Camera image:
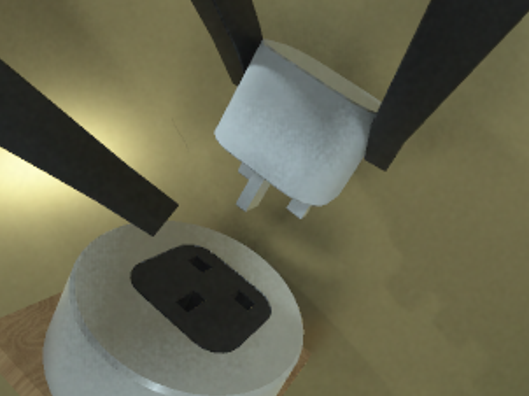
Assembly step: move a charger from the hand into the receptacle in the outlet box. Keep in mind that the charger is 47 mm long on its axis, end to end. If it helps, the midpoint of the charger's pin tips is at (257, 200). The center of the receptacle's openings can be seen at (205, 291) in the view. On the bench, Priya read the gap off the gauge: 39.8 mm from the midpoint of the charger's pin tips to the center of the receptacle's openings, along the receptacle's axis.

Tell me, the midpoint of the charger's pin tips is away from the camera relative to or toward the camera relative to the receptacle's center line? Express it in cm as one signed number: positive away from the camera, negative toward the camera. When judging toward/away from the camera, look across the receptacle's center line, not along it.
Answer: 0.02
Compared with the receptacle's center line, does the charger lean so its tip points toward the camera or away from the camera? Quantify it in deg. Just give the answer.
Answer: 1.0 degrees away
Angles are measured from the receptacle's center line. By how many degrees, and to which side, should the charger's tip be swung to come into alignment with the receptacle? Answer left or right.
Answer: 2.4 degrees, right
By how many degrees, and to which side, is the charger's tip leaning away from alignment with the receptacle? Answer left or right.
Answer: 2.4 degrees, left
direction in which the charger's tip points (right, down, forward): [-0.50, 0.82, 0.26]
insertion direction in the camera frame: [-0.47, 0.85, 0.25]
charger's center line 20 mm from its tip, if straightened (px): (284, 148)
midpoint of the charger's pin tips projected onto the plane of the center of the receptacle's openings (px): (209, 293)
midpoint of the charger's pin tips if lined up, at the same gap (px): (253, 198)
